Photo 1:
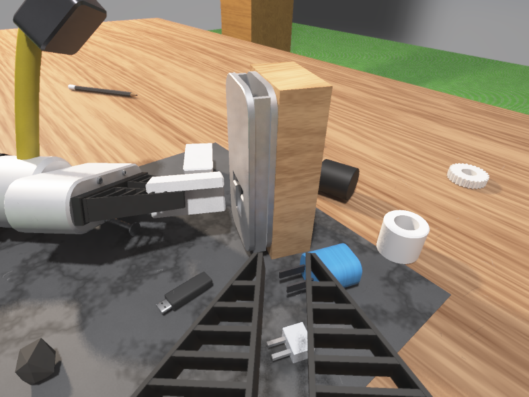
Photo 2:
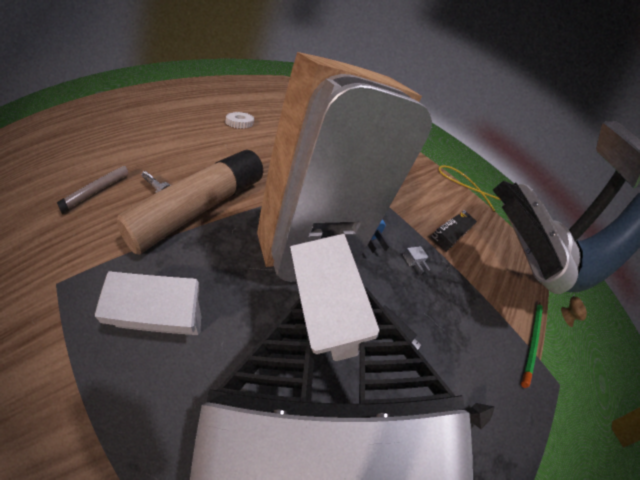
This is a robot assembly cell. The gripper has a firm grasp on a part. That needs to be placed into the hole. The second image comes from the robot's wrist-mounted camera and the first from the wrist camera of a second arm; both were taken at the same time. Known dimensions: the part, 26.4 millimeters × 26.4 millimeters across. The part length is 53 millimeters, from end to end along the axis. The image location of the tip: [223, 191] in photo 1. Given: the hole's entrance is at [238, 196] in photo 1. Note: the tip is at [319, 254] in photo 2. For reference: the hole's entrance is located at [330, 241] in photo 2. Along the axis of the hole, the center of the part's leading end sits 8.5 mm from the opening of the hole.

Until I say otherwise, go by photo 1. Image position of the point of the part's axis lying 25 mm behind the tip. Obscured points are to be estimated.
[189, 194]
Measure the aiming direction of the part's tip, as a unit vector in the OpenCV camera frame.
[0.98, -0.10, 0.17]
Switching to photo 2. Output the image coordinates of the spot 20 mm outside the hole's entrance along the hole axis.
[344, 270]
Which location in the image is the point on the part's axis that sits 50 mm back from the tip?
[345, 346]
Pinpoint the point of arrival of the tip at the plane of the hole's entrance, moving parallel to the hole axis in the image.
[314, 242]
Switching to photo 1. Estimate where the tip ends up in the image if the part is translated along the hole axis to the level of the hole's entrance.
[234, 189]
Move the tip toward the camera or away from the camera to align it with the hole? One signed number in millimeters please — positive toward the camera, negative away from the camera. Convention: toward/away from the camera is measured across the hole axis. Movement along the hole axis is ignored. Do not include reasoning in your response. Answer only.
+8.0
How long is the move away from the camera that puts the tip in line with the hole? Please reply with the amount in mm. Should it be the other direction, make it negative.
-8.0
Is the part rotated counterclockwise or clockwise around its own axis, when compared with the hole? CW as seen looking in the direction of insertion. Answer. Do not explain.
Counterclockwise
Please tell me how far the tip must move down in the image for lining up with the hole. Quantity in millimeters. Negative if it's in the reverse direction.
+5.3
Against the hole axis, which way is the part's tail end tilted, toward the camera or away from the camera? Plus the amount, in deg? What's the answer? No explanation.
Away, 6°
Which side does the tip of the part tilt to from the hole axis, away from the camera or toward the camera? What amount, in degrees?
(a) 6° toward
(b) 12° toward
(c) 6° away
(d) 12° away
a
